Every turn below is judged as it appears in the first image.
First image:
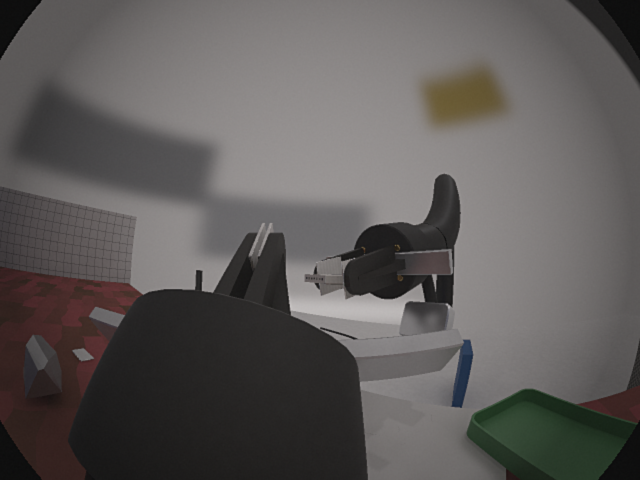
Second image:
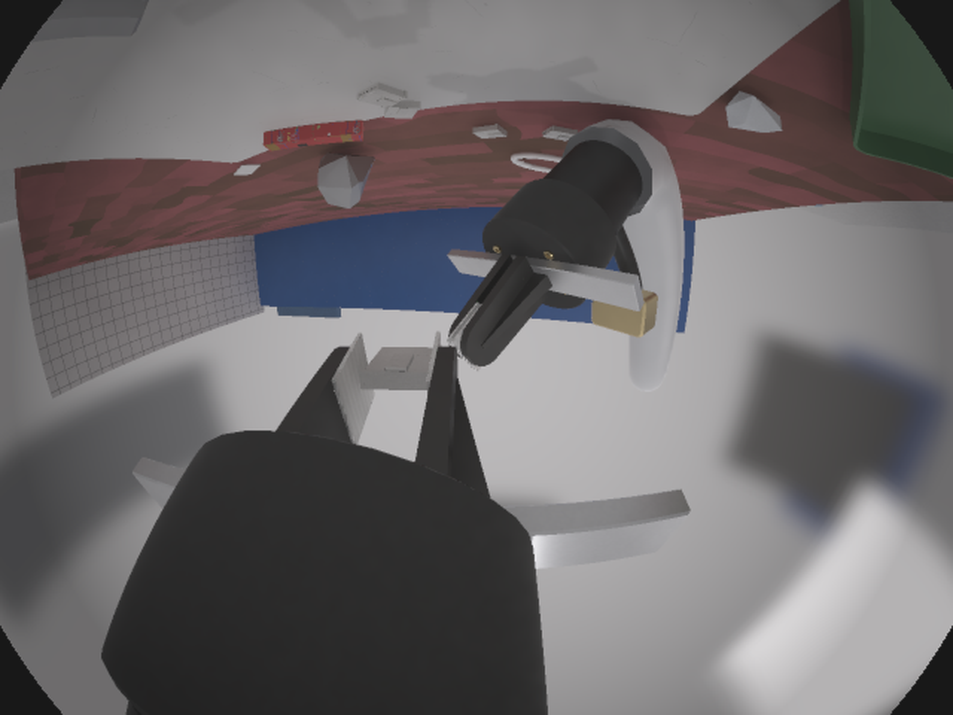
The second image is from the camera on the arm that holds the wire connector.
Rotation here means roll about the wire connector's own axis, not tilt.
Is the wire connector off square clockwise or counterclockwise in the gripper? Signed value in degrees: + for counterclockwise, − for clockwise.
0.4
